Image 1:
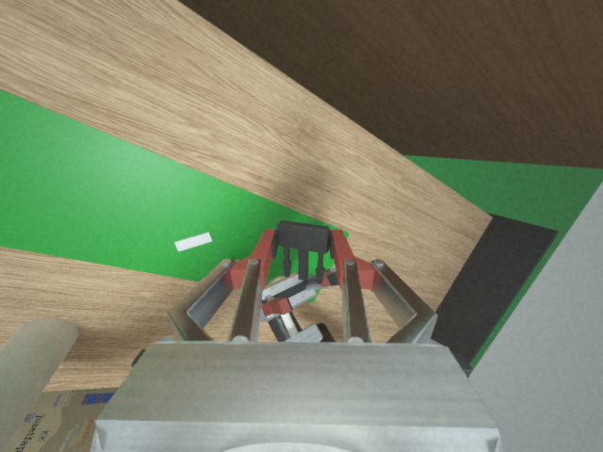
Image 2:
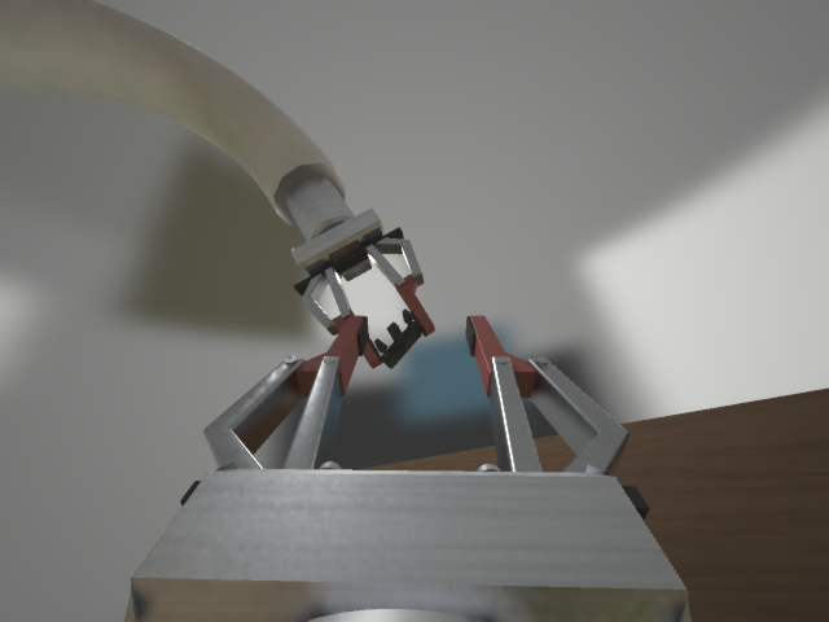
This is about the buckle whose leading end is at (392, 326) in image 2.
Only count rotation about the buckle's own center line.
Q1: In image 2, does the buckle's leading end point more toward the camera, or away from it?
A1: Toward

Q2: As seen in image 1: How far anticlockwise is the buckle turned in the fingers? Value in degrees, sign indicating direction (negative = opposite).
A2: -18

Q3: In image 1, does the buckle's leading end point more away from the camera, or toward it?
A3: Away
